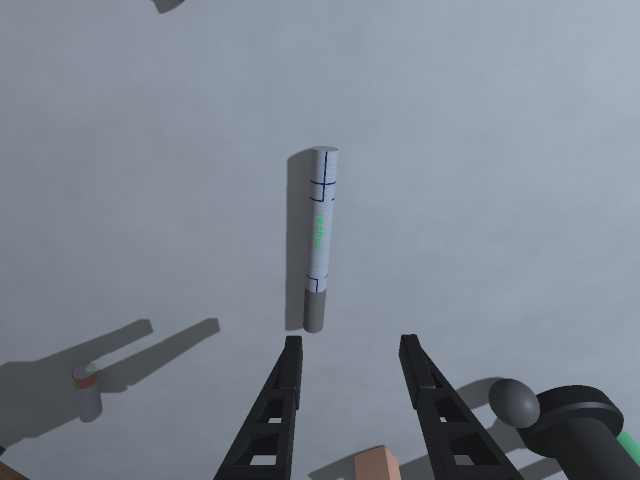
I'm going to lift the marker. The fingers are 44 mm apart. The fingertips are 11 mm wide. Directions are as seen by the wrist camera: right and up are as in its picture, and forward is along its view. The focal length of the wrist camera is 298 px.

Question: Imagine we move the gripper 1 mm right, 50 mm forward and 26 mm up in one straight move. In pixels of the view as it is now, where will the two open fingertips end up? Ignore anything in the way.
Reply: (308, 275) and (379, 274)

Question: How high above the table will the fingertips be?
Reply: 35 mm

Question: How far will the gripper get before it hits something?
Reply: All the way
